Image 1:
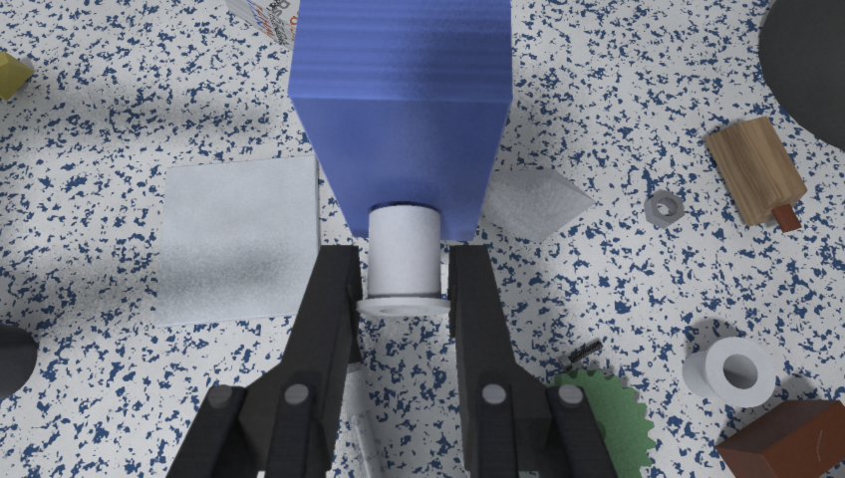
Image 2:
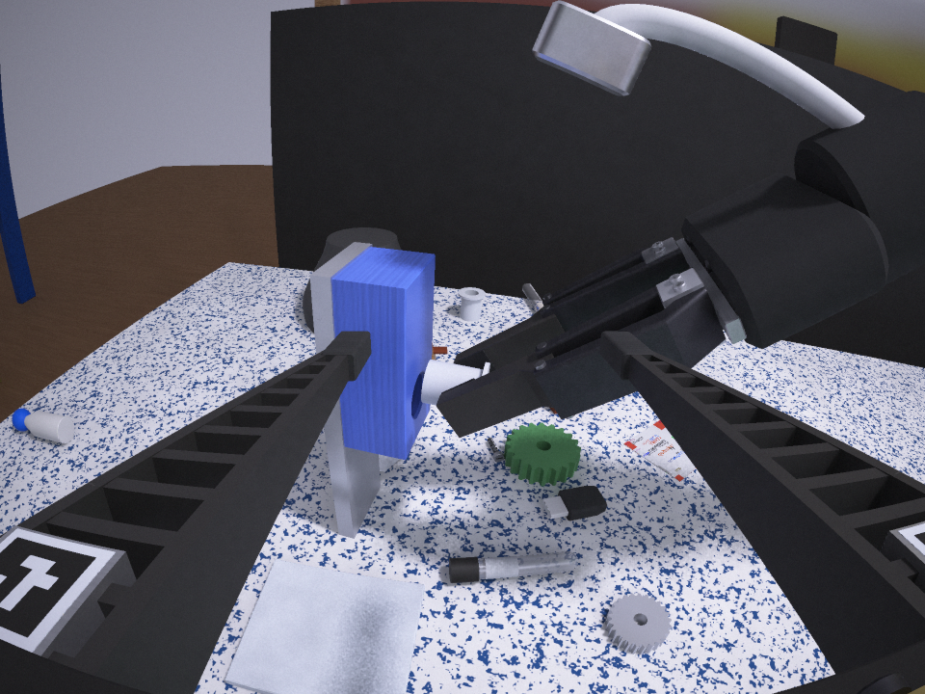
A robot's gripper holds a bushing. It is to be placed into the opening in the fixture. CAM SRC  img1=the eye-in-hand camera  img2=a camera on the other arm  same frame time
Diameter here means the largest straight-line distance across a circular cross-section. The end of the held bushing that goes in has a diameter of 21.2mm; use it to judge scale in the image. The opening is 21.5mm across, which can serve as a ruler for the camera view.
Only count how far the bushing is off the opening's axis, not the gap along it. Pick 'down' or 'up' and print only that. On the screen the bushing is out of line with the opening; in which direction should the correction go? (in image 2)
down
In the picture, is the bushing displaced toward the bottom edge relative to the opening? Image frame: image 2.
No
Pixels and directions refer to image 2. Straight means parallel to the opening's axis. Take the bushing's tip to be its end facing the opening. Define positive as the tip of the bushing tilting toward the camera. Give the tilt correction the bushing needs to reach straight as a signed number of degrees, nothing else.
-4
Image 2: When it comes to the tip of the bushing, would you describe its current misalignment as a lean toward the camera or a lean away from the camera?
Toward
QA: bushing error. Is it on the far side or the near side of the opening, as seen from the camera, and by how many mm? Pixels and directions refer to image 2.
Near side, 4.6 mm
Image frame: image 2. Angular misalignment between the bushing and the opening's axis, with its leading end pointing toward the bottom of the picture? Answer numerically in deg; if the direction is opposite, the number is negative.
-1
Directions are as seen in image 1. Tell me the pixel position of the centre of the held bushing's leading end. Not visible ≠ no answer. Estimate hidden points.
(404, 216)
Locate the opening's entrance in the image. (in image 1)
(404, 215)
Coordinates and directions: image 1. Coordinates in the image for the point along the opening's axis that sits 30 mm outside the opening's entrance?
(399, 308)
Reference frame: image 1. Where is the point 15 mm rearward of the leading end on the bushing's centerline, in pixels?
(404, 265)
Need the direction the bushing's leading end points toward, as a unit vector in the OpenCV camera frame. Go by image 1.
[-0.01, -0.97, 0.25]
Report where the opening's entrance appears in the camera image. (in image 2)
(418, 395)
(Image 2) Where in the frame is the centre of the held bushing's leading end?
(426, 381)
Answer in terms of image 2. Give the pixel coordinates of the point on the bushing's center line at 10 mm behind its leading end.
(447, 385)
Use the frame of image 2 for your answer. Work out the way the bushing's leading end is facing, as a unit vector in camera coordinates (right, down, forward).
[-0.98, -0.19, 0.10]
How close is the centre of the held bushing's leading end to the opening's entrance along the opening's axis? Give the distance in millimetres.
3.8 mm
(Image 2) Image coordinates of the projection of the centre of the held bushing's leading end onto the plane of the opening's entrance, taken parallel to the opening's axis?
(419, 379)
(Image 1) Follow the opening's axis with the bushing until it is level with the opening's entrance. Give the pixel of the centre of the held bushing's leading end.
(405, 204)
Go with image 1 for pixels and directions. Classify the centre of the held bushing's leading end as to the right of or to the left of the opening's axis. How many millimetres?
0.1 mm right
